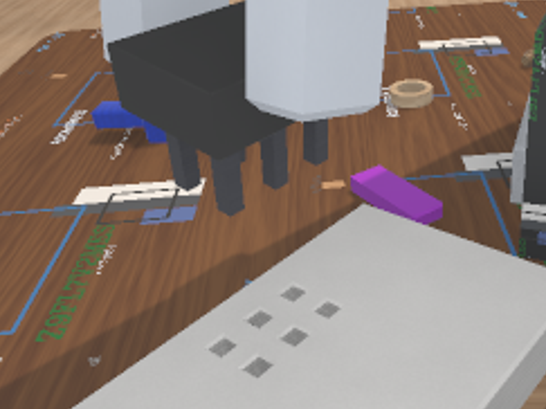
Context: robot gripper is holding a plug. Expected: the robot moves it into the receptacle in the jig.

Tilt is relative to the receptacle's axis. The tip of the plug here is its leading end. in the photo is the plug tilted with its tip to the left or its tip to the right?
left
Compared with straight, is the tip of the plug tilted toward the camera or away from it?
The tip is tilted 7° away from the camera.
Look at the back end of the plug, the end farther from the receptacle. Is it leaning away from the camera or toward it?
Toward it
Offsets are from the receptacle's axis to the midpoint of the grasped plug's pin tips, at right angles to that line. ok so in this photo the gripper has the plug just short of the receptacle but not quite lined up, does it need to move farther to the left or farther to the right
farther to the left
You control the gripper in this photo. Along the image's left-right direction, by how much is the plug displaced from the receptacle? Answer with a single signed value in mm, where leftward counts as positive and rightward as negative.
-2.5 mm
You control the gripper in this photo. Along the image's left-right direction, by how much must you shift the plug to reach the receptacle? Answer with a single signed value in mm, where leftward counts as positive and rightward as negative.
+2.5 mm
